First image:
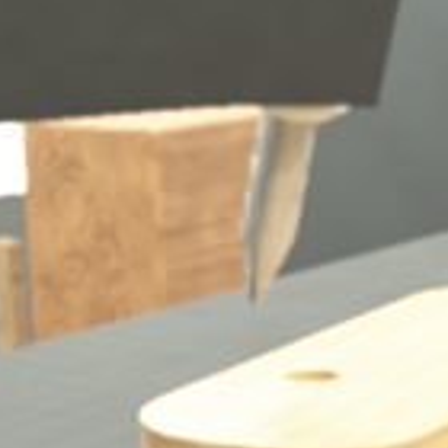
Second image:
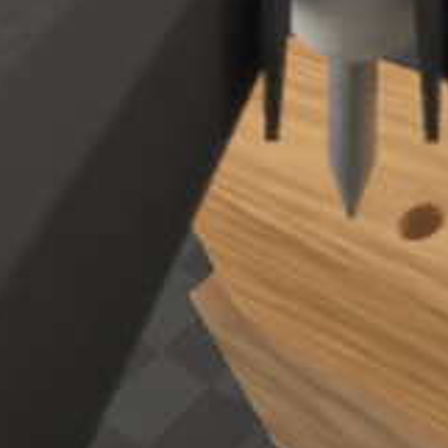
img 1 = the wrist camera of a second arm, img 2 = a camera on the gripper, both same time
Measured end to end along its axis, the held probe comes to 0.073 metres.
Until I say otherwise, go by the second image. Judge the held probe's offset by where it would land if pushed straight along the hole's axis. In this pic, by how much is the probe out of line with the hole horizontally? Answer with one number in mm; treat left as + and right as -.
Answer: +7.4 mm
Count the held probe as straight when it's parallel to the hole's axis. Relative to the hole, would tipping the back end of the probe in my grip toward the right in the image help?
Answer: No
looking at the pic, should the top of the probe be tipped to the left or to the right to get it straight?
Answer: left
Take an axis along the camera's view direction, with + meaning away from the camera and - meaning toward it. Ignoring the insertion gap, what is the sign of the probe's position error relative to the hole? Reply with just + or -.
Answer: -
